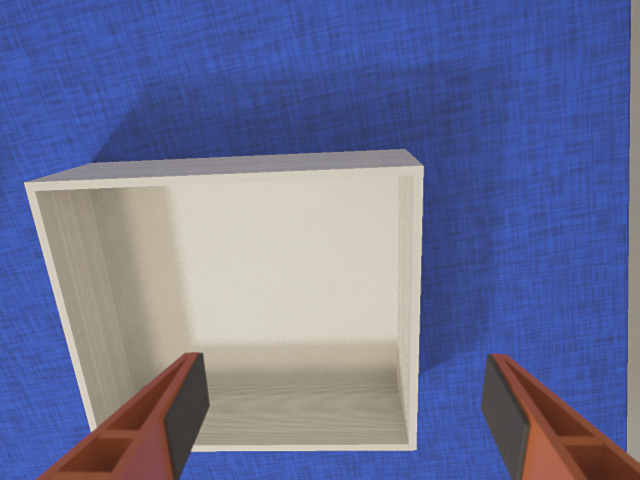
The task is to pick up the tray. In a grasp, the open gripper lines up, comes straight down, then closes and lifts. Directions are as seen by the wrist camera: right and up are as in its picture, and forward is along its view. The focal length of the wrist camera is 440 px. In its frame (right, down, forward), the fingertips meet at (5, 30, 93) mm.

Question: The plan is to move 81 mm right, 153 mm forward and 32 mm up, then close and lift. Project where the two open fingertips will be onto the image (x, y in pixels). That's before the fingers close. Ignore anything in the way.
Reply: (420, 236) and (526, 235)

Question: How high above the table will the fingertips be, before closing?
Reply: 14 mm

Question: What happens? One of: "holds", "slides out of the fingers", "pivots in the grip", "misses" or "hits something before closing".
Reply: hits something before closing

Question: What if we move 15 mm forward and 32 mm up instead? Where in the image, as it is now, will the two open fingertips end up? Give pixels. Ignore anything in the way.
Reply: (222, 233) and (460, 230)

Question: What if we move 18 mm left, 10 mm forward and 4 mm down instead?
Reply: (142, 380) and (389, 382)
